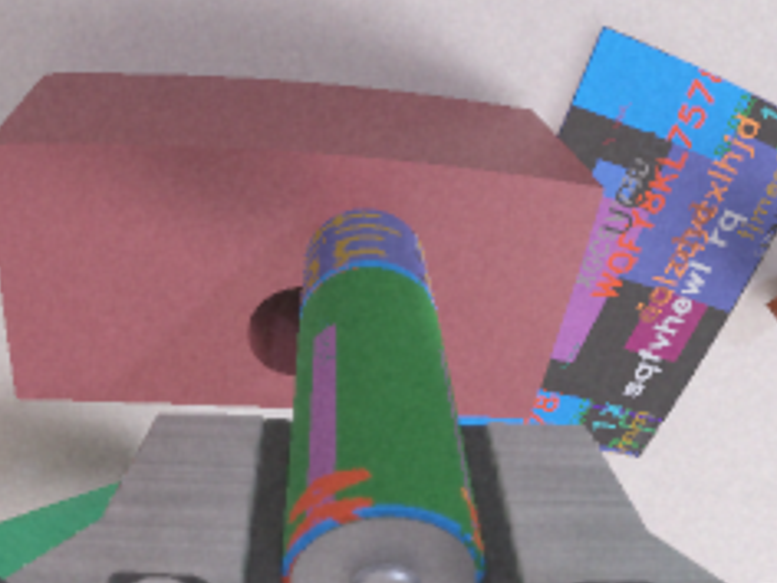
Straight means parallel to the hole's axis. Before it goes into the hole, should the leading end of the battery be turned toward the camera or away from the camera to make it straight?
toward
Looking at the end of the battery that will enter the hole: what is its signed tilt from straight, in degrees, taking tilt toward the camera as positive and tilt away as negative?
-4°
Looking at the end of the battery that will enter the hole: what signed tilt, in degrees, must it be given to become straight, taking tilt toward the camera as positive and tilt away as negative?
4°
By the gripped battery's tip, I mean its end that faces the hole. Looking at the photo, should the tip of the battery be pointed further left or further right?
It should be pointed further left.
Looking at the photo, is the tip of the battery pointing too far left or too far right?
It's pointing too far right.
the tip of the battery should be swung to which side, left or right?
left
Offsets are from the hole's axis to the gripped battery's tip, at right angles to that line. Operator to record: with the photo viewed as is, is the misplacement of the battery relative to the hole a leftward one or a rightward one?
Rightward
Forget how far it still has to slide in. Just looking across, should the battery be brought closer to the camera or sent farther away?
farther away
